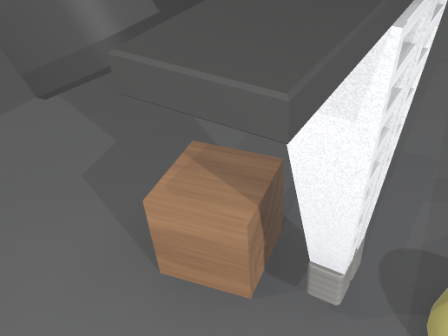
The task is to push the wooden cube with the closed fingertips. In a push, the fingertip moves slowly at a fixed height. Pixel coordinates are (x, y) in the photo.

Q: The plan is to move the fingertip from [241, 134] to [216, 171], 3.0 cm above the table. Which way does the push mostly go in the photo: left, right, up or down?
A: down

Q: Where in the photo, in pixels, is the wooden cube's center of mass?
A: [220, 216]

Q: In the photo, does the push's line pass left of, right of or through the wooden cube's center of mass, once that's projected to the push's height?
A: Left of it

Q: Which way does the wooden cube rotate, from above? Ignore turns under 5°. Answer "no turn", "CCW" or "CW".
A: CCW
